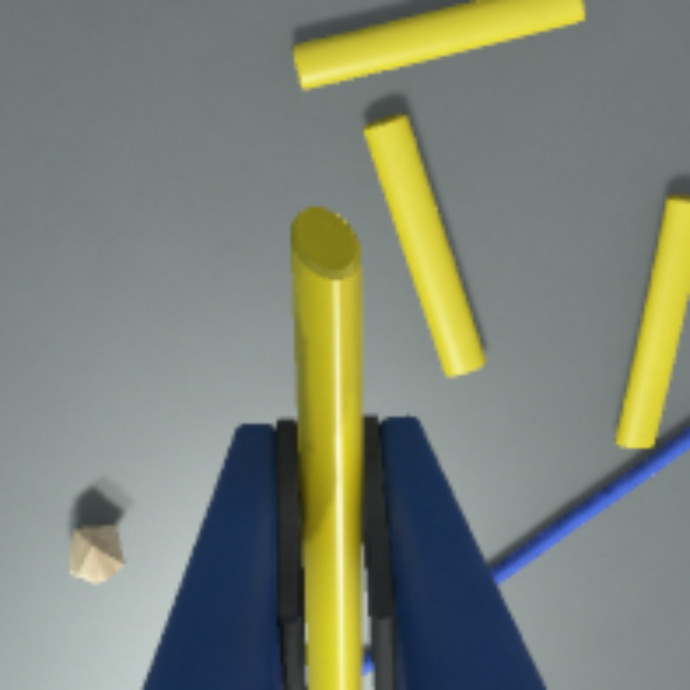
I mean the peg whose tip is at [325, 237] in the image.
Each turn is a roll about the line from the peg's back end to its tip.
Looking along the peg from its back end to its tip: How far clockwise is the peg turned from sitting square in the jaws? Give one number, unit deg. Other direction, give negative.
+11
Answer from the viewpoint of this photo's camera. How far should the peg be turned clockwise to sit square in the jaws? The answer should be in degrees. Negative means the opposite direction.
+11
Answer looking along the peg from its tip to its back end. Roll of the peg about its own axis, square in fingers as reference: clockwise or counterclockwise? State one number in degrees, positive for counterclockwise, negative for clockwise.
+11
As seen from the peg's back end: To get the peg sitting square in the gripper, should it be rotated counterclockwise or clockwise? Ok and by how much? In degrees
counterclockwise, 11°
